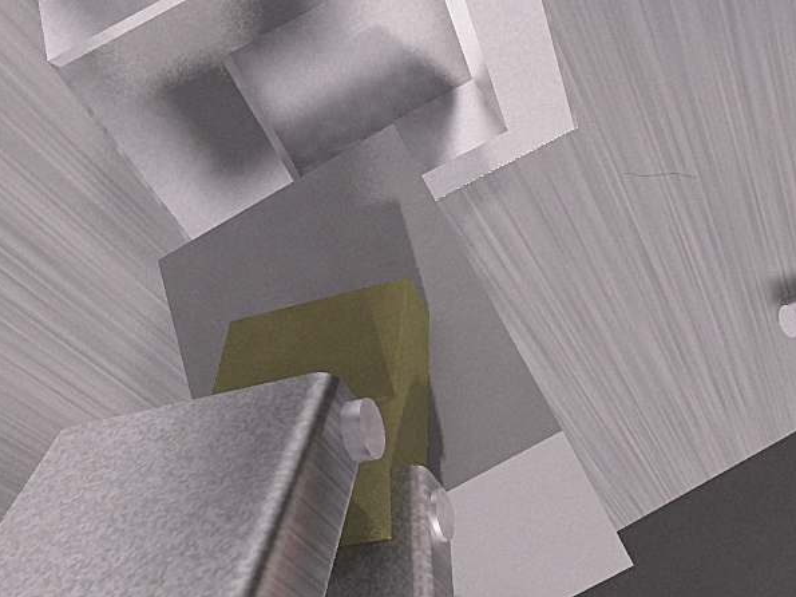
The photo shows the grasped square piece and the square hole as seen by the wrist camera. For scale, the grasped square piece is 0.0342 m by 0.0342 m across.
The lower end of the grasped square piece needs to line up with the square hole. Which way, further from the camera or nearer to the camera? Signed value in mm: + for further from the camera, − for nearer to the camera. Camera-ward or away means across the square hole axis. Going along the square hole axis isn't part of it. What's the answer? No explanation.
-4.9
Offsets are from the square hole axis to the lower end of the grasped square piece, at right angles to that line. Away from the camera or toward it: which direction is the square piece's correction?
Toward the camera.
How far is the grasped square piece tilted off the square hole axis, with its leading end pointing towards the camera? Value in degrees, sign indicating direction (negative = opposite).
1
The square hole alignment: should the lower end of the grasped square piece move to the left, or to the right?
Right
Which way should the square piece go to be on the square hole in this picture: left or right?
right
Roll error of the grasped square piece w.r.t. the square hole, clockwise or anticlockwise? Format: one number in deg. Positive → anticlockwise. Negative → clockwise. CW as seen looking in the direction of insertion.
3
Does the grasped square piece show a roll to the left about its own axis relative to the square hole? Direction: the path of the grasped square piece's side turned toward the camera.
Yes
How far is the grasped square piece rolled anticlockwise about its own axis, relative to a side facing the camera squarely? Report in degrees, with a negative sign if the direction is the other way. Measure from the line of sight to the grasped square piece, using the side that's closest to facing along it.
10
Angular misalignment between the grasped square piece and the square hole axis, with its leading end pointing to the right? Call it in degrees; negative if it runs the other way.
0
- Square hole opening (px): [376, 97]
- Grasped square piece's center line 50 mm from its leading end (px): [458, 577]
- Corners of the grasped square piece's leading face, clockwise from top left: [157, 260], [392, 123], [480, 287], [286, 395]
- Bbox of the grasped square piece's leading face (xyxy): [157, 123, 480, 395]
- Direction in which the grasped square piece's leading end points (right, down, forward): [-0.33, -0.73, 0.60]
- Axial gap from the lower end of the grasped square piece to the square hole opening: 25.5 mm
